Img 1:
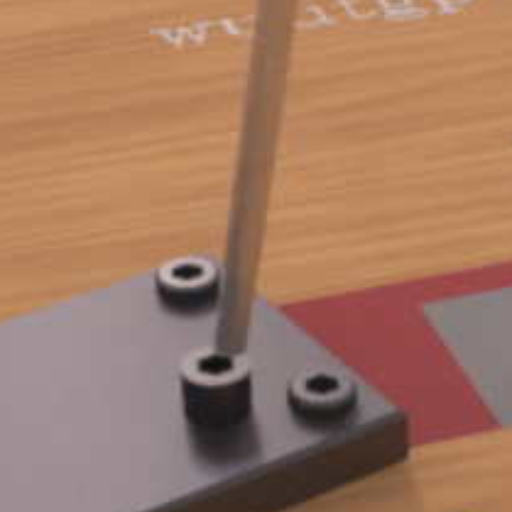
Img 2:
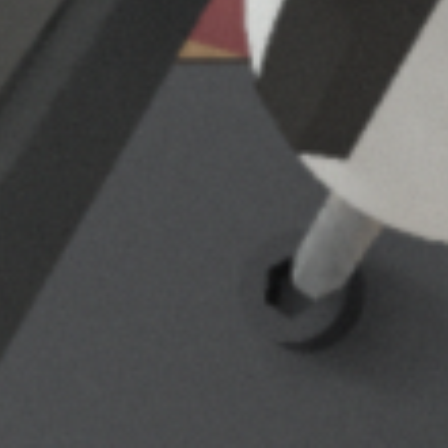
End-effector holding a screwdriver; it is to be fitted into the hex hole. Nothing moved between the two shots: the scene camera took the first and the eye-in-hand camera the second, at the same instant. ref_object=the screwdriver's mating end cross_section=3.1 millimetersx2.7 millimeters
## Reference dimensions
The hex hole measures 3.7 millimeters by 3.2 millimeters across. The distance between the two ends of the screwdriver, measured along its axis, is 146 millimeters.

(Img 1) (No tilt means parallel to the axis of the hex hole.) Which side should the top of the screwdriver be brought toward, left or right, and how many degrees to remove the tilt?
Left, 7°
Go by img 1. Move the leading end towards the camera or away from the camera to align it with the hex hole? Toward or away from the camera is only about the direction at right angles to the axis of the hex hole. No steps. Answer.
Away
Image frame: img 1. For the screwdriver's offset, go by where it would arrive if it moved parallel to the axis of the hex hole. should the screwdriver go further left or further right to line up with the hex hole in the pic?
further left
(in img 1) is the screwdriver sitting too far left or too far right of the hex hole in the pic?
too far right
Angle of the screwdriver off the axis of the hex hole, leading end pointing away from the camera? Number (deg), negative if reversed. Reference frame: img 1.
15
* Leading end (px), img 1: (229, 346)
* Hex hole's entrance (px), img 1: (215, 364)
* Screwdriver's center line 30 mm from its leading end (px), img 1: (266, 87)
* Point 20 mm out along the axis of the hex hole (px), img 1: (204, 166)
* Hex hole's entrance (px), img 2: (293, 285)
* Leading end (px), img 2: (318, 271)
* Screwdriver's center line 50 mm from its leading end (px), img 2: (403, 136)
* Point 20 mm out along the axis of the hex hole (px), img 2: (212, 234)
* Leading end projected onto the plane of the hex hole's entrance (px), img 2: (328, 277)
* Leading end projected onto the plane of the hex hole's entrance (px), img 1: (230, 373)
